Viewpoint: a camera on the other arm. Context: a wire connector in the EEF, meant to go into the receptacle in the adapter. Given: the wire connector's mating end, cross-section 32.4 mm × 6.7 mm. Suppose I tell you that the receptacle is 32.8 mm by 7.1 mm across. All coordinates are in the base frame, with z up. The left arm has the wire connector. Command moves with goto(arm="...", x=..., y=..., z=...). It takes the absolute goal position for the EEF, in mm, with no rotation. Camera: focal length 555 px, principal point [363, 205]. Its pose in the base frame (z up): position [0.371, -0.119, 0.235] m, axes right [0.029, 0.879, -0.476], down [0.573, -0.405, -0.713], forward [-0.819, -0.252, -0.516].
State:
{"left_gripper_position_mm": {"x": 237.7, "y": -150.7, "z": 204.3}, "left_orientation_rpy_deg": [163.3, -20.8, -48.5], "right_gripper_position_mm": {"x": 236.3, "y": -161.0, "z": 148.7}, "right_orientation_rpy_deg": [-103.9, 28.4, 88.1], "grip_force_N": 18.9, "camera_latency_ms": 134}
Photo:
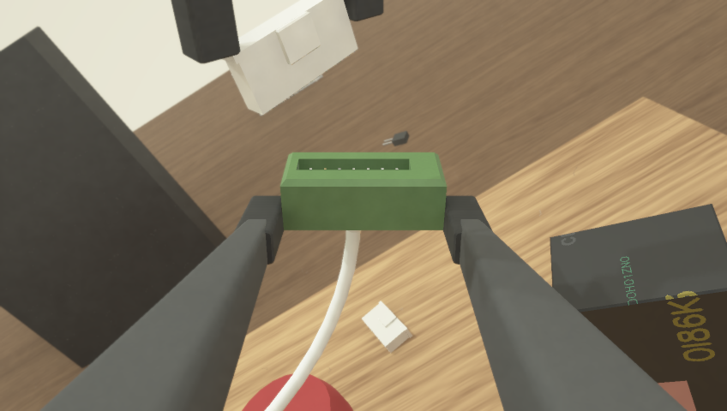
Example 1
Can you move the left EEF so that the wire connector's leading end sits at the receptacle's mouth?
goto(arm="left", x=232.9, y=-153.5, z=173.6)
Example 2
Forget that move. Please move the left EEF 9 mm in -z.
goto(arm="left", x=237.7, y=-150.7, z=195.3)
